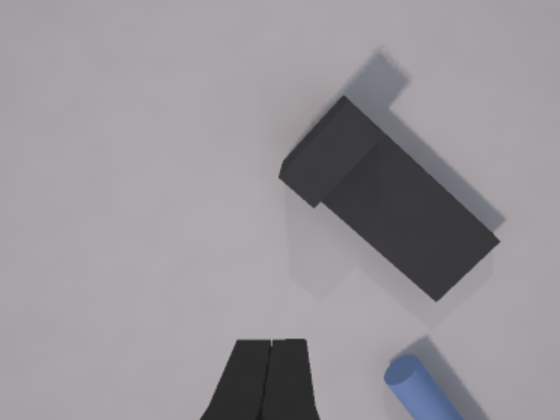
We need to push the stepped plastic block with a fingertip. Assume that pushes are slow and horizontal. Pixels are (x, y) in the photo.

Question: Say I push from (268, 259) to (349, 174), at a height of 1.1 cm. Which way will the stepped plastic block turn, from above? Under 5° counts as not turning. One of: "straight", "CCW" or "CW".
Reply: CW
